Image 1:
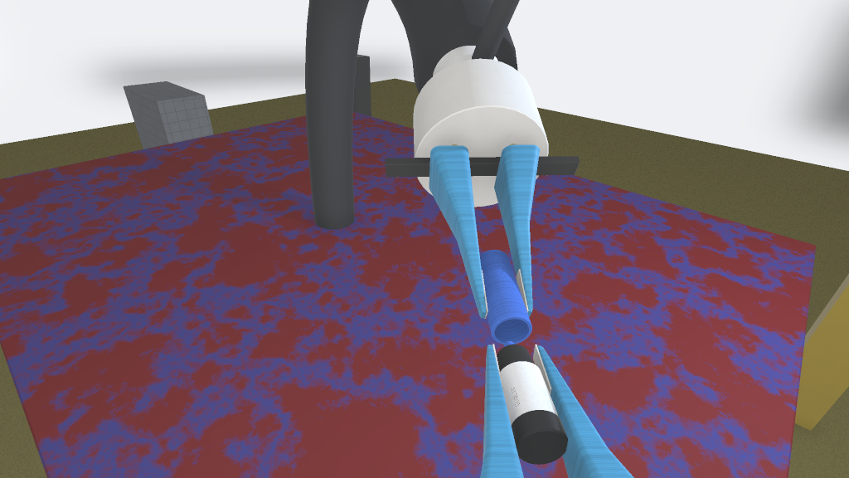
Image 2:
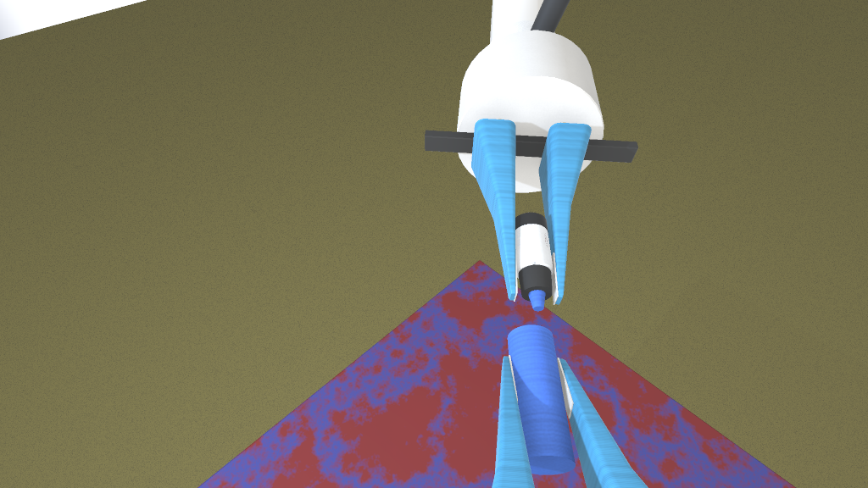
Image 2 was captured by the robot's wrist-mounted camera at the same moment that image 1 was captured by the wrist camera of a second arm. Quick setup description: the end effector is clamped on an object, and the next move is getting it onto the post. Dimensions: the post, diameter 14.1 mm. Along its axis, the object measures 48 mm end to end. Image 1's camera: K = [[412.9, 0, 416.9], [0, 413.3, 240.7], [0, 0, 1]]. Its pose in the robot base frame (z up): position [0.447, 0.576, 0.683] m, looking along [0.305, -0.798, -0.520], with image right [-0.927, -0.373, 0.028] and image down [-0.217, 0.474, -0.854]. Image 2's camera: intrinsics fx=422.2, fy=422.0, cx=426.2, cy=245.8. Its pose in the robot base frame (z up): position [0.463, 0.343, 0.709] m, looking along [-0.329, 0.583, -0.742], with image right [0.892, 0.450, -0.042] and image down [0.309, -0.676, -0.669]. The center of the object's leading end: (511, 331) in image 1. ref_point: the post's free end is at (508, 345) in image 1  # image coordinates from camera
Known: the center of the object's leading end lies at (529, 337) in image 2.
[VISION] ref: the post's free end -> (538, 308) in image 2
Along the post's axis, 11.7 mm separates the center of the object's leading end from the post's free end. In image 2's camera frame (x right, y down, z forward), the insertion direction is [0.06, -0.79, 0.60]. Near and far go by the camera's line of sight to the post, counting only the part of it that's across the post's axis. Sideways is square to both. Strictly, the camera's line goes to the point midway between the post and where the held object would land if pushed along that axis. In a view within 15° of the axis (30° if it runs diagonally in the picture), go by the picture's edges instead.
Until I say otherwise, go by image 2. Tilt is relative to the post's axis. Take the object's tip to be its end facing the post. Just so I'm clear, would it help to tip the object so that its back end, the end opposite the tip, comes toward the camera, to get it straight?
No
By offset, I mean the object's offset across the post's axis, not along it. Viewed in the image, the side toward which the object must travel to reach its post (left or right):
Right
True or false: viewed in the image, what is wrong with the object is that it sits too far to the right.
False
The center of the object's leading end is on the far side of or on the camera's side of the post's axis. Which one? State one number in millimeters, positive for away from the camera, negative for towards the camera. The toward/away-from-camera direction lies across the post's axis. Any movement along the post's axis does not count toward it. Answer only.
1.6
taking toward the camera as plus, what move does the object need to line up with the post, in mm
+1.6 mm
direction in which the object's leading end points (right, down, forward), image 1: [0.02, 0.57, -0.82]
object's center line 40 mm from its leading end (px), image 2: (543, 439)
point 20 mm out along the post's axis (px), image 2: (543, 354)
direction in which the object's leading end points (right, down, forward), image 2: [0.06, -0.70, 0.71]
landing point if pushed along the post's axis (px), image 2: (527, 311)
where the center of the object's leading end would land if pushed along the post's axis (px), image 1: (518, 349)
